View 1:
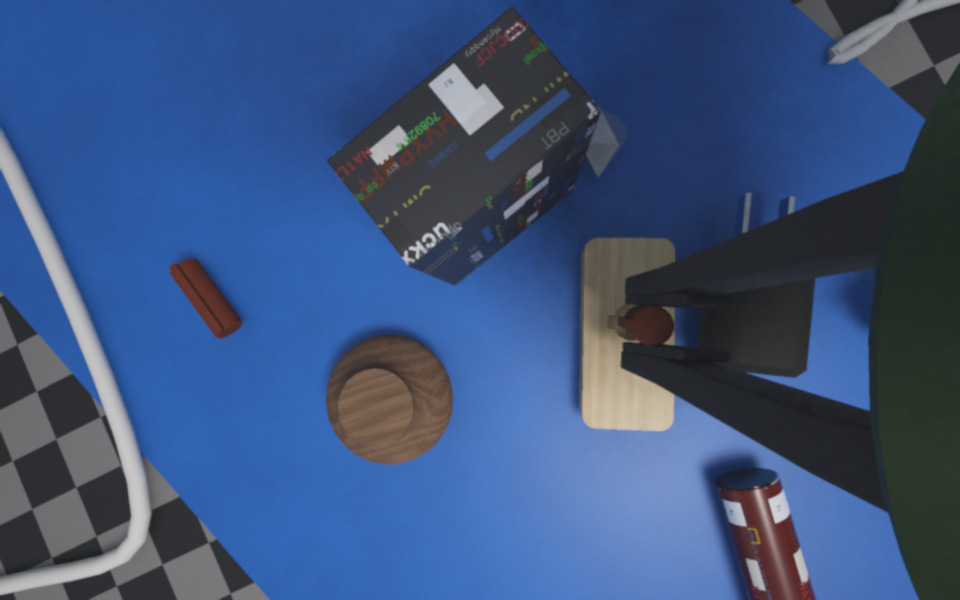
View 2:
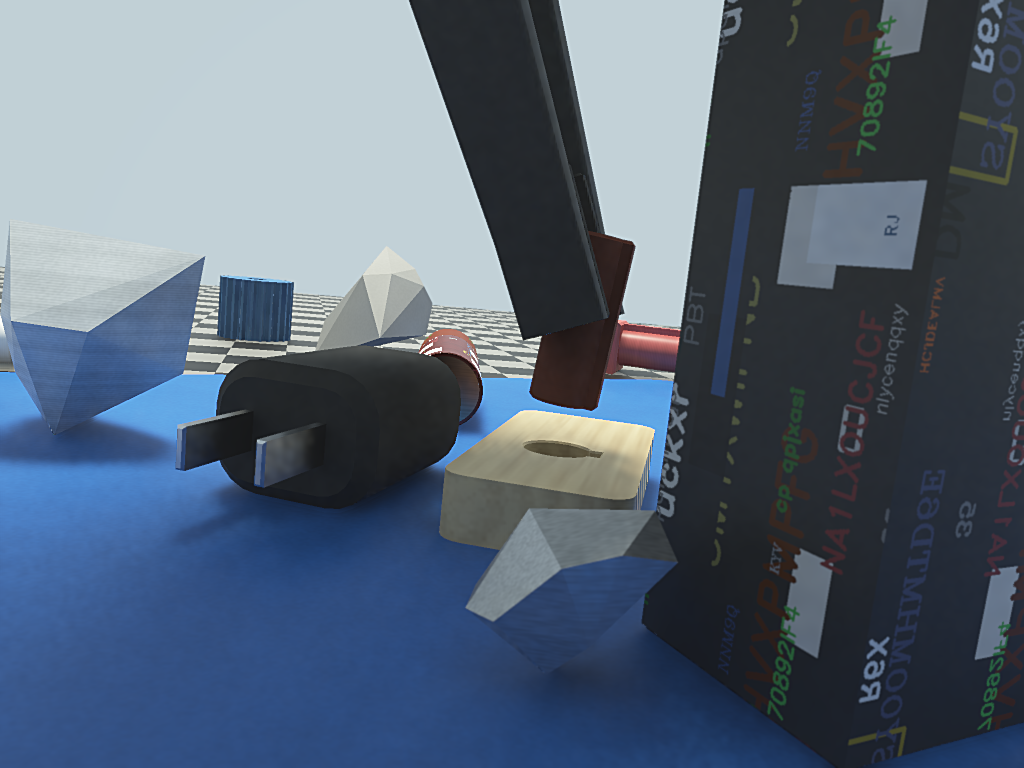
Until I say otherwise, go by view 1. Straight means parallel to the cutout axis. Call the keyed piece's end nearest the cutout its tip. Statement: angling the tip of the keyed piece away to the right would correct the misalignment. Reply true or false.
false
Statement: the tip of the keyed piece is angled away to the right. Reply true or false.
true
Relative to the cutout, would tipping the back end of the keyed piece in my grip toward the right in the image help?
Yes
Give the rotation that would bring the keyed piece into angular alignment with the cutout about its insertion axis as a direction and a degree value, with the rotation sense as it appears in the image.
anticlockwise 3 deg
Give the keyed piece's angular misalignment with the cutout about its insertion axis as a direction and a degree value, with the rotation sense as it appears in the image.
clockwise 3 deg
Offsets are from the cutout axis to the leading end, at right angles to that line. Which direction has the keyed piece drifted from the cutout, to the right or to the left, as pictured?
It has drifted to the right.
